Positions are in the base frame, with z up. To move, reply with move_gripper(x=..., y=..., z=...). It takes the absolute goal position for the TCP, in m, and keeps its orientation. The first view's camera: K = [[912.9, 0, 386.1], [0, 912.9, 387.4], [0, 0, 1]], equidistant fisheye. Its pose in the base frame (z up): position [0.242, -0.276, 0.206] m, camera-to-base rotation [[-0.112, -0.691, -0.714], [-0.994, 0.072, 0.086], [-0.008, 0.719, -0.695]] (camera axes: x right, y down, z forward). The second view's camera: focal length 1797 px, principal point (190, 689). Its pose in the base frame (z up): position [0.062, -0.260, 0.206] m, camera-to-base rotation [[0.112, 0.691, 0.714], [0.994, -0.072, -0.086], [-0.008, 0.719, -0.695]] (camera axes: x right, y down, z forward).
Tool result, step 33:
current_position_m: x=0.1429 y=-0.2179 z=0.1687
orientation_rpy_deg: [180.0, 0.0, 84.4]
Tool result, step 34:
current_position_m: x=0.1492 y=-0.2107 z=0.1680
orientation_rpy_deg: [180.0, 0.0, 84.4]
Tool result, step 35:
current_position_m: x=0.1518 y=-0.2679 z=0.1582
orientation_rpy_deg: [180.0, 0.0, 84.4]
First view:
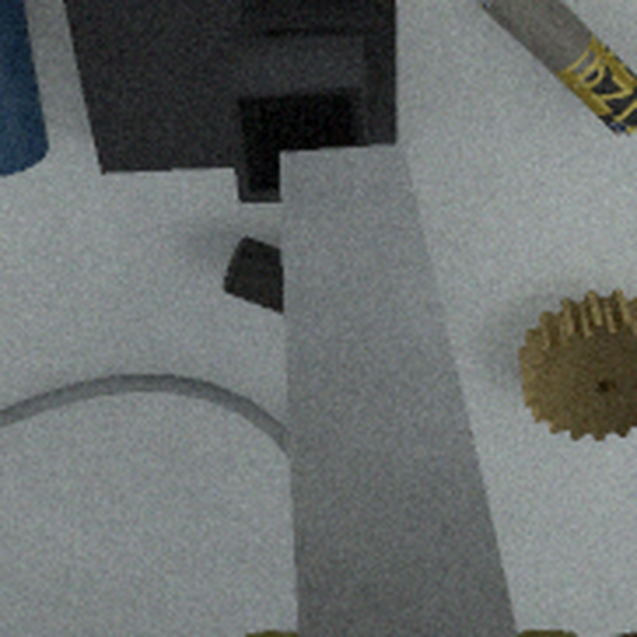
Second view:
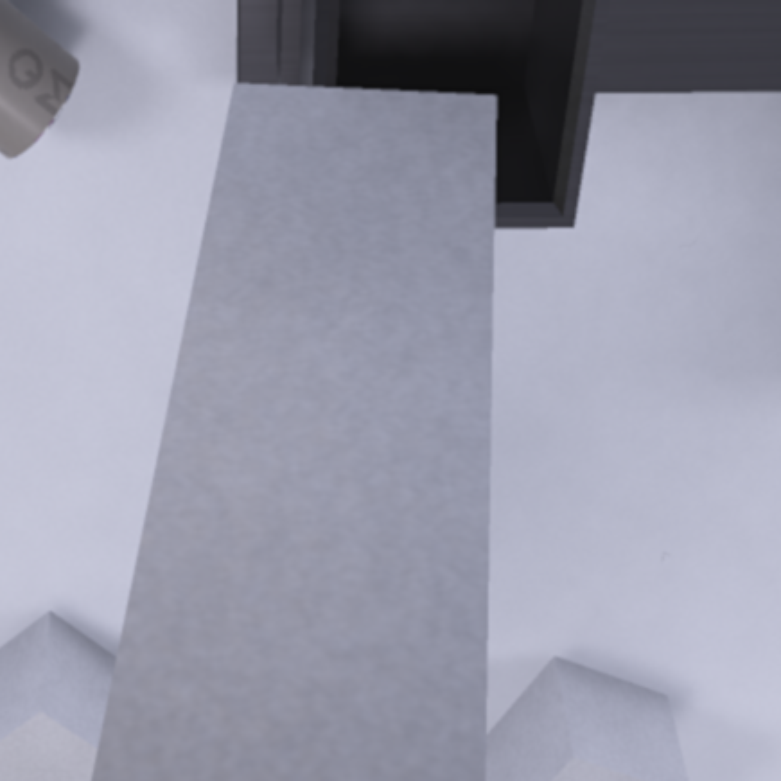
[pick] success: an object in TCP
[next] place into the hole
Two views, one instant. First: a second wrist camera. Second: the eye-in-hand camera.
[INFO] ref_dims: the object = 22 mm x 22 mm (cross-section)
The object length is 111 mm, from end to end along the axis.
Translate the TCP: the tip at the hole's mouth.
move_gripper(x=0.1533, y=-0.2578, z=0.1398)
